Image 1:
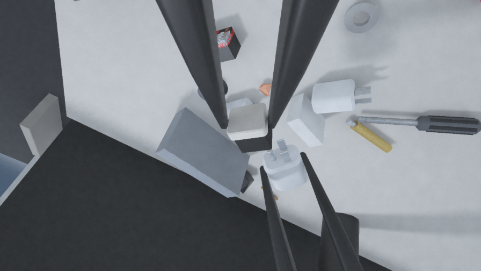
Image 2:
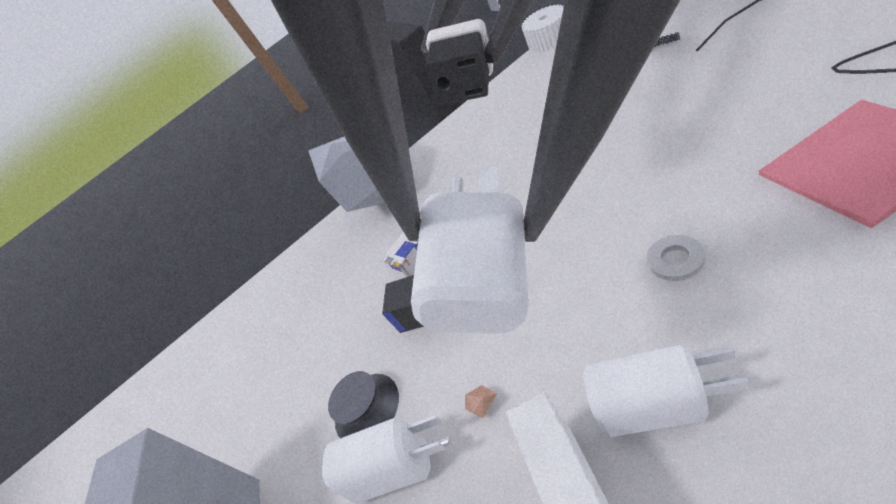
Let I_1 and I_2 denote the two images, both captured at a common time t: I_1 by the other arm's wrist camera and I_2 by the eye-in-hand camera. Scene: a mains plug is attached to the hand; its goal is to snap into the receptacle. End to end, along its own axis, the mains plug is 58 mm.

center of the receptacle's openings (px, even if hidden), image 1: [257, 139]
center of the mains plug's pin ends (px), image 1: [275, 147]
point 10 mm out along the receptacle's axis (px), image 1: [261, 147]
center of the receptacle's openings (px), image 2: [457, 80]
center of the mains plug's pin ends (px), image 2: [473, 180]
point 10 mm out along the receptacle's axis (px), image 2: [455, 95]
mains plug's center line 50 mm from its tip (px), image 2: [469, 295]
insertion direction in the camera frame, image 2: [0.08, -0.78, 0.62]
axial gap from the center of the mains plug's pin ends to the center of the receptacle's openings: 39.0 mm
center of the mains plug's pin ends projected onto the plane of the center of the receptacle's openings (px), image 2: [477, 116]
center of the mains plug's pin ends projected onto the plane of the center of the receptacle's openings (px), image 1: [263, 118]
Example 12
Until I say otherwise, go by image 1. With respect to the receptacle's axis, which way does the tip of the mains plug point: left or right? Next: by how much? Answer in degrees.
left, 1°
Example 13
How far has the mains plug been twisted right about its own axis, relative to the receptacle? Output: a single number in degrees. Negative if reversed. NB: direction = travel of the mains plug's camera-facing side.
14
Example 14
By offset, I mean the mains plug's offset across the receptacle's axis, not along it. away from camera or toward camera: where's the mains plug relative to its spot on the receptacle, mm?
away from camera, 14.9 mm
